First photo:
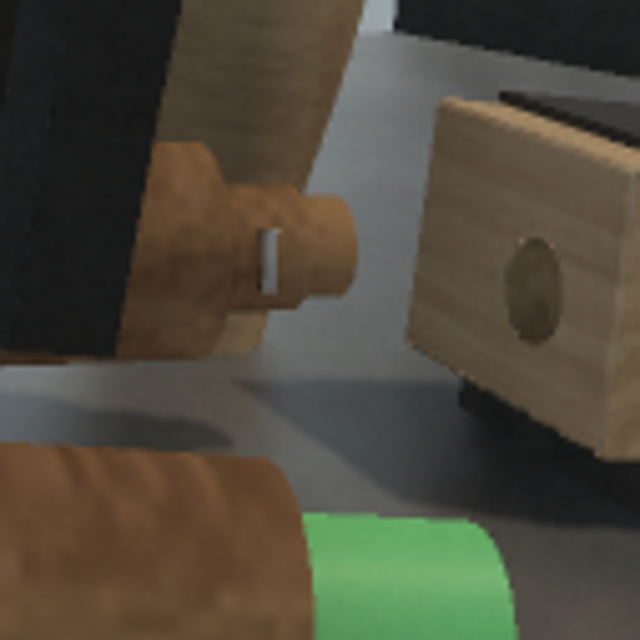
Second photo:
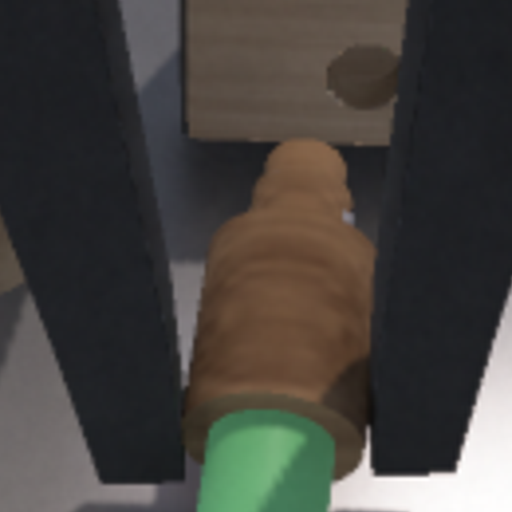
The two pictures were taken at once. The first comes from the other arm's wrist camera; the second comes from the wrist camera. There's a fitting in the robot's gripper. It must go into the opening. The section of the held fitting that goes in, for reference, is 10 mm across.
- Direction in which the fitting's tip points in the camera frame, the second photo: [0.10, -0.88, 0.47]
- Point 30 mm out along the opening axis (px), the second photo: [373, 243]
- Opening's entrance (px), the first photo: [532, 291]

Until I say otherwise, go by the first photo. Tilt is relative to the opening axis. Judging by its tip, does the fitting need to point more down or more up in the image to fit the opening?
down

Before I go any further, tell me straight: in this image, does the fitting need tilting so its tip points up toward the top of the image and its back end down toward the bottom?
No
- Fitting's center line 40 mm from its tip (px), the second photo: [272, 439]
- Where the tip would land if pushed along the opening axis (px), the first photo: [492, 256]
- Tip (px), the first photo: [339, 246]
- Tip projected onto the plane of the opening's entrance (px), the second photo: [305, 66]

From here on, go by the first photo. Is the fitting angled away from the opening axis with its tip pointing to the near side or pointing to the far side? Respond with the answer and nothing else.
Near side

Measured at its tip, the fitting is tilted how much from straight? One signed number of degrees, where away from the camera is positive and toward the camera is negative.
-6.9°
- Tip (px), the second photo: [306, 165]
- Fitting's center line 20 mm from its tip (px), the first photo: [154, 250]
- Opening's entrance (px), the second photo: [365, 78]
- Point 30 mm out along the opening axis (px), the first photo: [275, 277]

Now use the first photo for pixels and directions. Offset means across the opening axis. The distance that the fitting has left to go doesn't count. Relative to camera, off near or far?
Far

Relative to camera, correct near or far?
Near

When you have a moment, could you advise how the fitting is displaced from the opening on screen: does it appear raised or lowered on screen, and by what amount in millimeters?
Raised, 3.3 mm
